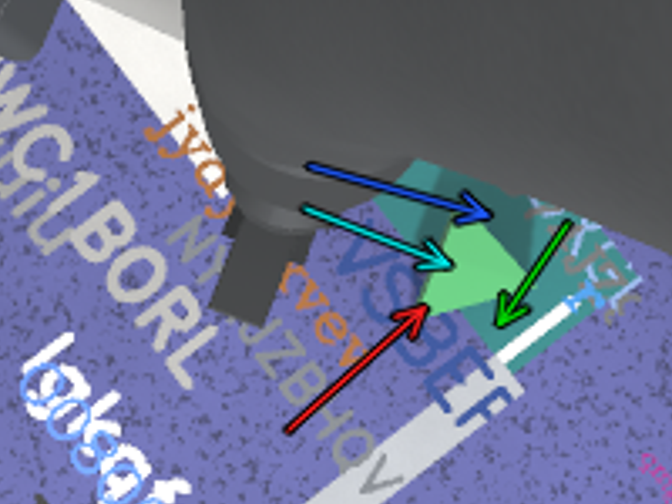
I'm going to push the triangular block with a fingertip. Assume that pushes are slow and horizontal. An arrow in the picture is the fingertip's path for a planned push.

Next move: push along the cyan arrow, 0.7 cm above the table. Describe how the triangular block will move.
It slides along with almost no turn.
